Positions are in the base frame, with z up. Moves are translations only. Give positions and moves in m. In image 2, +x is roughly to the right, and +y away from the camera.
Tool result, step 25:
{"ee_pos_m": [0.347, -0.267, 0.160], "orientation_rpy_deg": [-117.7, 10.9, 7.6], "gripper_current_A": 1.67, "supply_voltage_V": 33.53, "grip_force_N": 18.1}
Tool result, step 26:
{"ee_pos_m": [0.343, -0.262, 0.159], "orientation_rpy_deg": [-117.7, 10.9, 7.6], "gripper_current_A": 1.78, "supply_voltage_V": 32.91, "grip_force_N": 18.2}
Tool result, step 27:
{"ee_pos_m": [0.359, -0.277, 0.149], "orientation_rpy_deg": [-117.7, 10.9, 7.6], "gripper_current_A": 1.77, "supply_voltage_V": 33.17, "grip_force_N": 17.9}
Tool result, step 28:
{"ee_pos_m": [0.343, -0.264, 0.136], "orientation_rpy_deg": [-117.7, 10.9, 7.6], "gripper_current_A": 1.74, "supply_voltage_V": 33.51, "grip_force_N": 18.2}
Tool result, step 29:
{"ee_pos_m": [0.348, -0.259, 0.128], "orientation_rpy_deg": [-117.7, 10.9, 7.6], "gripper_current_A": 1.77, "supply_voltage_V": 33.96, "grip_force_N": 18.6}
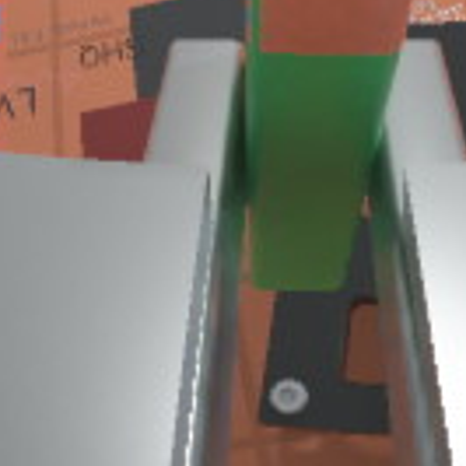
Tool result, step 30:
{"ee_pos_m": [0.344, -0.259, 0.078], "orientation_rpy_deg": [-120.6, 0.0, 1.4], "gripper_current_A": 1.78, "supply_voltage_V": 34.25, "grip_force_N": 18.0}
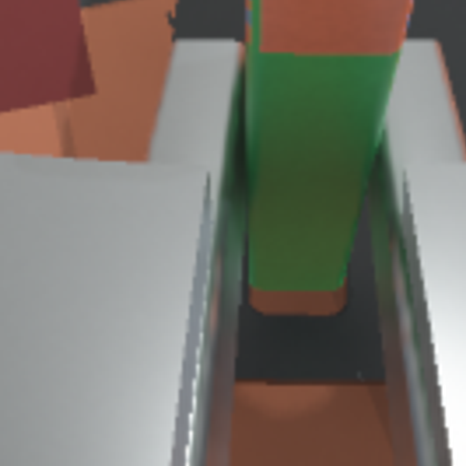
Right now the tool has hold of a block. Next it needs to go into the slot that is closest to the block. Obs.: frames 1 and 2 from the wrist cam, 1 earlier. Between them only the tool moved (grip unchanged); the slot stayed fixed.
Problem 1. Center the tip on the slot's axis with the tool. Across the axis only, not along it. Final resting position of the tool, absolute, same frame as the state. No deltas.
[0.344, -0.256, 0.078]
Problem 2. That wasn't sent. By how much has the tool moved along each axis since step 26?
[0.001, 0.003, -0.081]
